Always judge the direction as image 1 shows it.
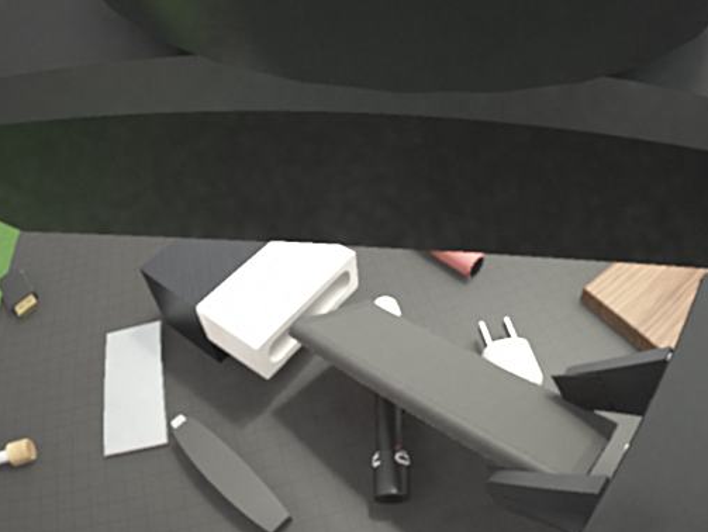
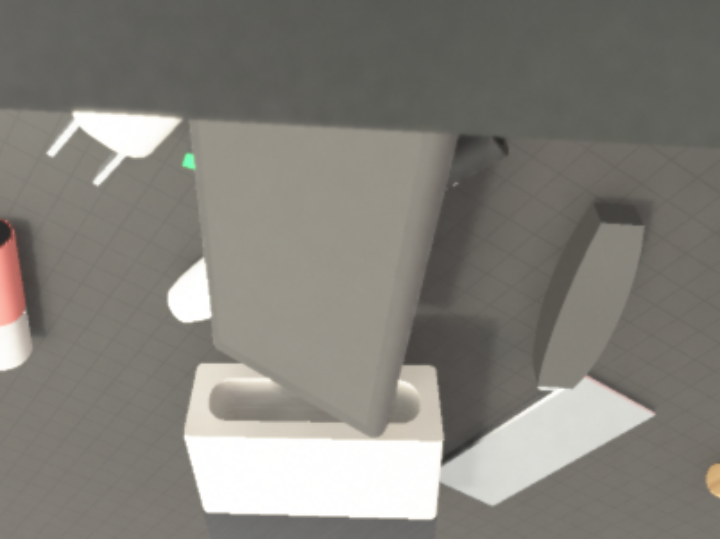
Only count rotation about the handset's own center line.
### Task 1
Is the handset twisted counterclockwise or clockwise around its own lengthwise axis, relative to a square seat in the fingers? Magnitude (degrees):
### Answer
Clockwise, 28°

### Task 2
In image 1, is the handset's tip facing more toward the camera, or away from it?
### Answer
Away
